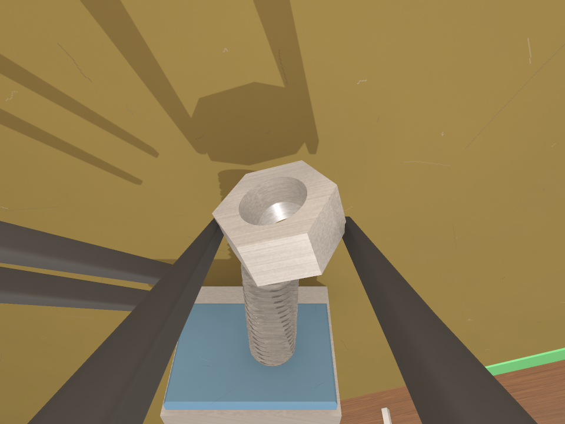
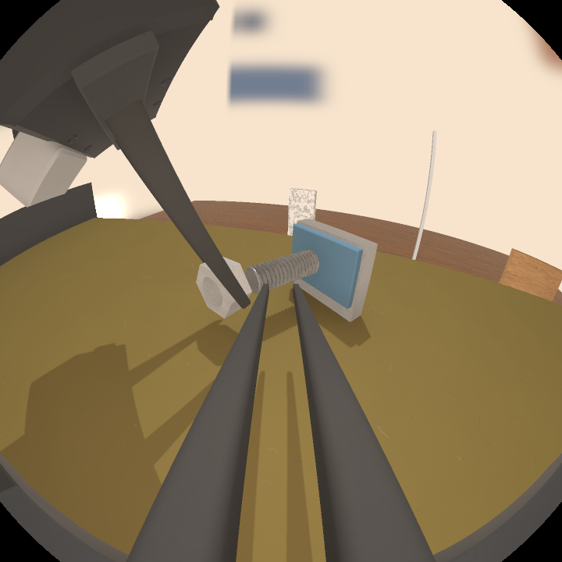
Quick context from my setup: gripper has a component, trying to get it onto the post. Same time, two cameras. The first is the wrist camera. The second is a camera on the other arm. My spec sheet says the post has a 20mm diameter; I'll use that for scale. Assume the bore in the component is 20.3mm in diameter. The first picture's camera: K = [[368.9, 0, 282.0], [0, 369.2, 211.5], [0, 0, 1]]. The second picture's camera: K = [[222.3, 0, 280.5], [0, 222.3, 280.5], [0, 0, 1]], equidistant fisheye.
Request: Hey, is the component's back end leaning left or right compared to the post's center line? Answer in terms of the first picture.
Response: Left
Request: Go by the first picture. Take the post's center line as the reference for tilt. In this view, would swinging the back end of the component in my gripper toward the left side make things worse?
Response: Yes
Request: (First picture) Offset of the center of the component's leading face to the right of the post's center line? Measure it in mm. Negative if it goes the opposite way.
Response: 6.1
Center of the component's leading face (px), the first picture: (288, 240)
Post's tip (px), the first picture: (269, 263)
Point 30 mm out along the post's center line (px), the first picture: (267, 192)
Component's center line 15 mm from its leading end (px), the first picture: (274, 204)
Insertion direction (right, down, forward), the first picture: [0.00, 0.75, 0.66]
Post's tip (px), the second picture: (251, 280)
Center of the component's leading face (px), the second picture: (232, 281)
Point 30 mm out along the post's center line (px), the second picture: (209, 294)
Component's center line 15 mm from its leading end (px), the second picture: (214, 290)
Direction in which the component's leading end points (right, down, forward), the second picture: [0.61, -0.39, 0.69]
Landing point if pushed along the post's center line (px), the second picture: (247, 276)
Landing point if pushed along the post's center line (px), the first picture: (288, 263)
